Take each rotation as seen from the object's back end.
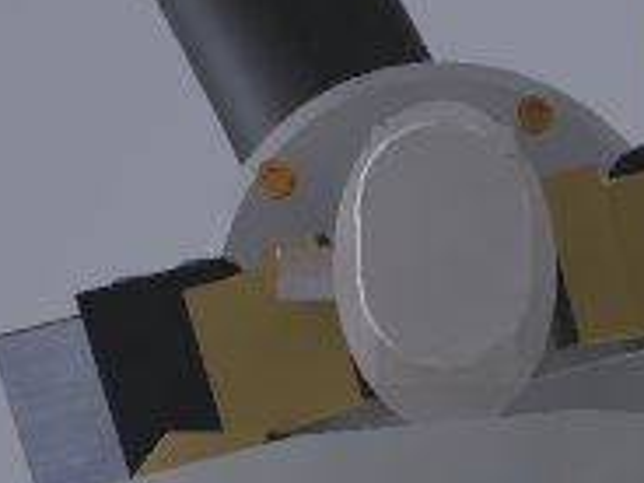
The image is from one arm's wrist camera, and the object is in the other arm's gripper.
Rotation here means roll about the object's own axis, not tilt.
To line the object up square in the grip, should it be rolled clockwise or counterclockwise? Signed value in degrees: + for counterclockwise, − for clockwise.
-14
